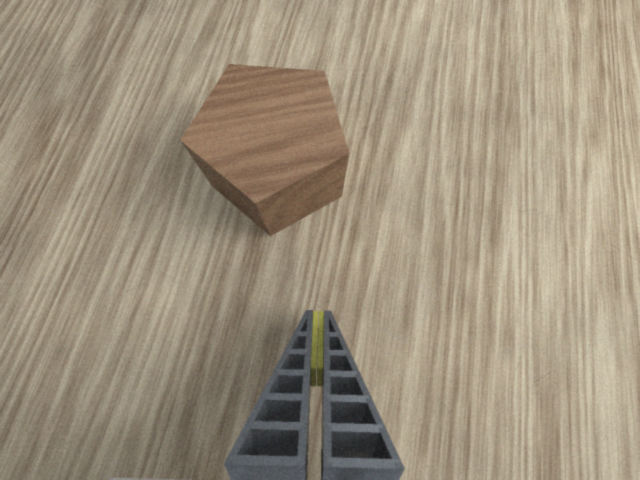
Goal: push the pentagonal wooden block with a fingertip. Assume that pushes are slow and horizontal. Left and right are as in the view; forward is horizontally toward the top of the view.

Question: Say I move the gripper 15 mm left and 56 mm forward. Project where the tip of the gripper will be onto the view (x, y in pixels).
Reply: (286, 198)

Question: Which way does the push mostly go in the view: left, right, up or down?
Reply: up

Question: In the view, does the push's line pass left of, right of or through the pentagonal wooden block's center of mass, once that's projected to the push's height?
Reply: Through it

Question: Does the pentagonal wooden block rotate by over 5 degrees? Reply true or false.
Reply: false
